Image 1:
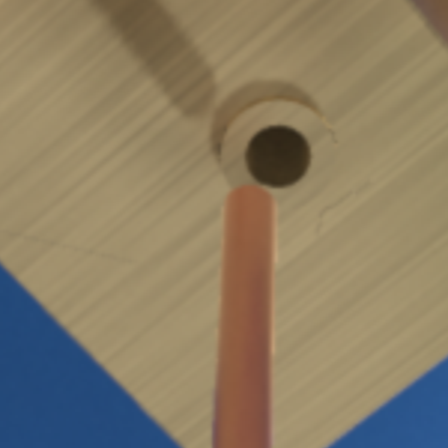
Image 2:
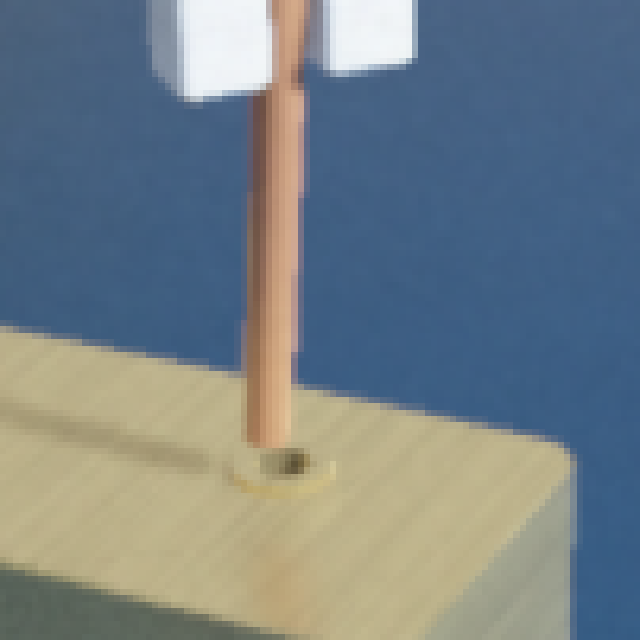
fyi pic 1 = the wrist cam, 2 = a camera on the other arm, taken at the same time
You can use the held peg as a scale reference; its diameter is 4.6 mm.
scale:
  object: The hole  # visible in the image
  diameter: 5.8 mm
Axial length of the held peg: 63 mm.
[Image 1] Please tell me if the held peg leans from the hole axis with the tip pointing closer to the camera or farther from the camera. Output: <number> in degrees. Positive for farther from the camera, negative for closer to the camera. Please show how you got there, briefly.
If it were straight, the held peg would be seen about 20° from end-on
It's seen about 36° from end-on
Its tail end leans 36 - 20 = 16° farther from the camera, so its tip points closer to the camera
Answer: -16
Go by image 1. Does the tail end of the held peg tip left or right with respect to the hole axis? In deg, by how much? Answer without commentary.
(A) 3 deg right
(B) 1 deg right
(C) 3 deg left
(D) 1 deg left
C
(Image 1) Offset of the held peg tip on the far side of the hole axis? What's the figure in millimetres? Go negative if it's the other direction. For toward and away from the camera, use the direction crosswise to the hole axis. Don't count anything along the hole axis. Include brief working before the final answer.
Image 1: tip at (249, 206), hole at (278, 156)
Image 2: tip at (266, 433), hole at (283, 462)
Let g be the gap along the axis, d the offset away from image 1's camera, and s the offset to the right in image 1
s ≈ -2.7 mm
In image 1 it looks 4.0 mm out along the axis: 0.33 g + 0.95 d + 0.02 s = 4.0
In image 2 it looks 2.9 mm out along the axis: 0.88 g - 0.44 d + 0.19 s = 2.9
Solving: g = 5.1 mm, d = 2.5 mm
Answer: 2.5
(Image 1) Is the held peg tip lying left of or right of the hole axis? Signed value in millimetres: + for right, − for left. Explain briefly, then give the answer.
Tip at (249, 206), hole at (278, 156)
Gap along the axis ≈ 5.2 mm
Pushed straight in, it lands at (249, 186)
Its miss has a component of 31.0 px left
Scale that way ≈ 11.38 px/mm
Offset = 31.0 / 11.38 = 2.7 mm
Answer: -2.7
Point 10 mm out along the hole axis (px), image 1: (281, 196)
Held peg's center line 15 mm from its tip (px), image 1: (246, 317)
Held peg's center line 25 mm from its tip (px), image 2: (272, 232)
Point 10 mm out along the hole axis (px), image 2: (279, 372)
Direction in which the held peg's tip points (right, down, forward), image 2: [-0.07, 0.59, 0.81]
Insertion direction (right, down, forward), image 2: [0.01, 0.78, 0.63]
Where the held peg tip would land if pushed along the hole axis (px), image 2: (268, 480)
